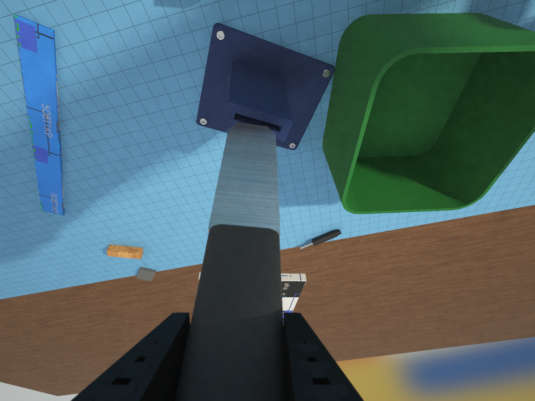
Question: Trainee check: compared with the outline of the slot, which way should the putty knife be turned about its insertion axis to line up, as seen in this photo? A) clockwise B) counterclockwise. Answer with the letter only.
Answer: A
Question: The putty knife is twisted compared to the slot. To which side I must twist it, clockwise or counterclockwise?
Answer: Clockwise
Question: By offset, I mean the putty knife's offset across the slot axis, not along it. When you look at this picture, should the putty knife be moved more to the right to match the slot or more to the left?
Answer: right
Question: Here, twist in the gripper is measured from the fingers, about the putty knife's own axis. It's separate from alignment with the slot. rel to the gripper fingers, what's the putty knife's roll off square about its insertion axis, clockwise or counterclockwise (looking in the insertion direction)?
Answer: clockwise
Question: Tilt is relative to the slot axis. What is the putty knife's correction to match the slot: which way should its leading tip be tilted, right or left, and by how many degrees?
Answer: Left, 3.1 degrees
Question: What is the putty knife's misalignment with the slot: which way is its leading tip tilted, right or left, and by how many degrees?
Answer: Right, 3.1 degrees
